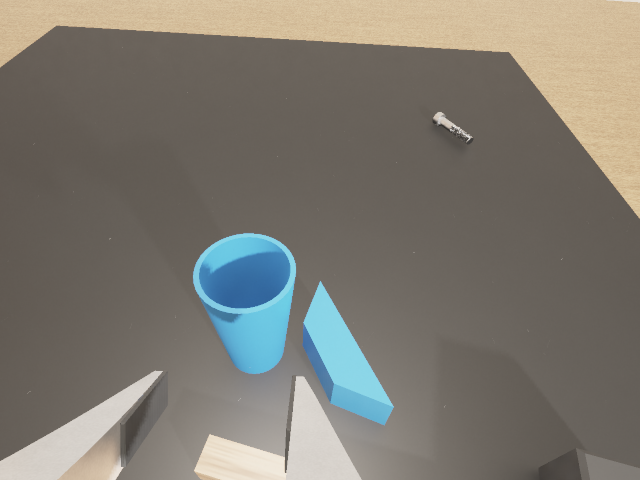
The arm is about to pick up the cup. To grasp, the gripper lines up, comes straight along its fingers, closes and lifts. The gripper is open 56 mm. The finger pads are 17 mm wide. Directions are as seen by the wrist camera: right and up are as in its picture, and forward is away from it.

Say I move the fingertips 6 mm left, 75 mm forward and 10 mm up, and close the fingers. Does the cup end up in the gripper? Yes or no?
No
